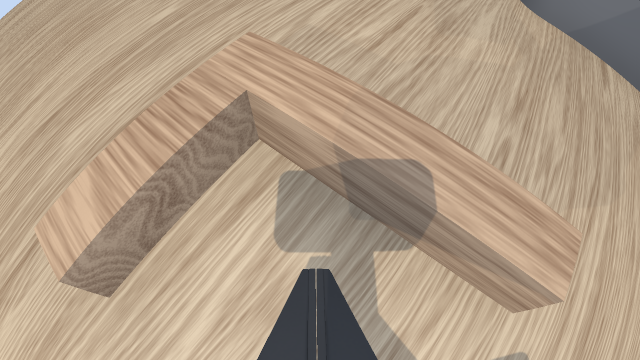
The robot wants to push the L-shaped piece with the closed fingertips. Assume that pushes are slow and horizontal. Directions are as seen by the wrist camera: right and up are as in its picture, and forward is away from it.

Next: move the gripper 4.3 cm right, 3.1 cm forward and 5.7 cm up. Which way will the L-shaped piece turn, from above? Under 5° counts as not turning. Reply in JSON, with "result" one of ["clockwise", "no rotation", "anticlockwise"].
{"result": "anticlockwise"}
